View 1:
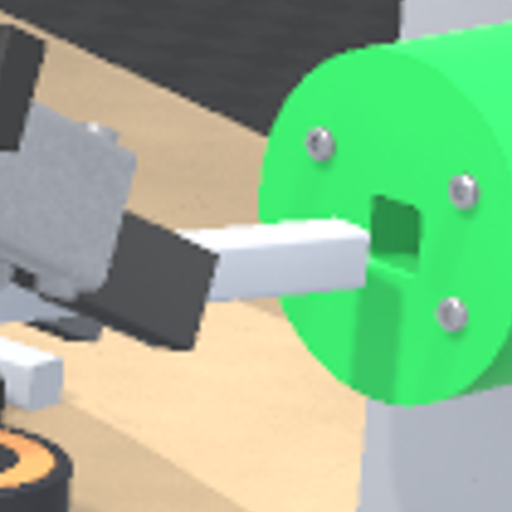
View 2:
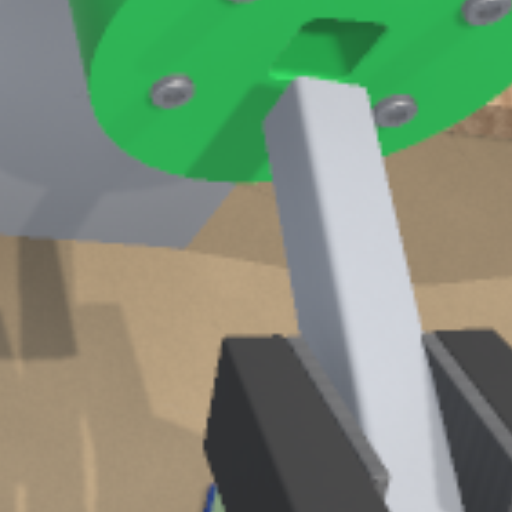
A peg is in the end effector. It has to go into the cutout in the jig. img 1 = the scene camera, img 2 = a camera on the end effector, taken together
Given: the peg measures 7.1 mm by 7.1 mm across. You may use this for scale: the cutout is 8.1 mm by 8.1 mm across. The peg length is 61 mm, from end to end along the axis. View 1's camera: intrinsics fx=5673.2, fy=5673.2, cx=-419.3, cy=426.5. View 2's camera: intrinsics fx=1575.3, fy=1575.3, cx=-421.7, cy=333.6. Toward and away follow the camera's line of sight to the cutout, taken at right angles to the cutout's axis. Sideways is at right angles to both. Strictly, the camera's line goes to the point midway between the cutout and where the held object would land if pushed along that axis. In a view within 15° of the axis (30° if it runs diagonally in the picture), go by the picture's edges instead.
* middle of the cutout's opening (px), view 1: (393, 235)
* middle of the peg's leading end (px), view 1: (348, 253)
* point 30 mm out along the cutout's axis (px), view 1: (214, 273)
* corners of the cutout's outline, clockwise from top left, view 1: (371, 194), (421, 210), (415, 276), (365, 259)
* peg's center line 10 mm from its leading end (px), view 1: (282, 259)
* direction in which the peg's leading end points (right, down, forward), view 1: [0.85, -0.09, 0.52]
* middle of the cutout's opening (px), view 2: (328, 51)
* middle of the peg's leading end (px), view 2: (313, 107)
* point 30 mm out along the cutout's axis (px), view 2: (414, 316)
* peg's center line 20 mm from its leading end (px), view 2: (347, 273)
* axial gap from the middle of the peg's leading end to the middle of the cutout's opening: 6 mm
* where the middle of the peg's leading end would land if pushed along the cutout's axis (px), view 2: (299, 63)
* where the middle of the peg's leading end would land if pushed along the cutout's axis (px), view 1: (380, 246)
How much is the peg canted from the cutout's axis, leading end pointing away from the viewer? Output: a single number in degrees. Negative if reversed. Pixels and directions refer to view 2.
7
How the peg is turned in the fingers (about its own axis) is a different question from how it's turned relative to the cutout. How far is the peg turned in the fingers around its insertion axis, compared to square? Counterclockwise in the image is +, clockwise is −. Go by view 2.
-12°
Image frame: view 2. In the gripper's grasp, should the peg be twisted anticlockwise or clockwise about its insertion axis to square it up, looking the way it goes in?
Anticlockwise
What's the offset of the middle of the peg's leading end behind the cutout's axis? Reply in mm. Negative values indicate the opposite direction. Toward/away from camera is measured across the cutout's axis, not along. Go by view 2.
0
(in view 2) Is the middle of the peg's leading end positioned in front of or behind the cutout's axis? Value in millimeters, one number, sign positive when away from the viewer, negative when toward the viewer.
0
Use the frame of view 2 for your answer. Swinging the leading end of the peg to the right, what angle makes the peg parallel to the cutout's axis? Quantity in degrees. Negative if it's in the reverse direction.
-4
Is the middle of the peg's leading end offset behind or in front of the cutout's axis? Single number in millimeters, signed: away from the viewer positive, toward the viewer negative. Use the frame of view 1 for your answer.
2
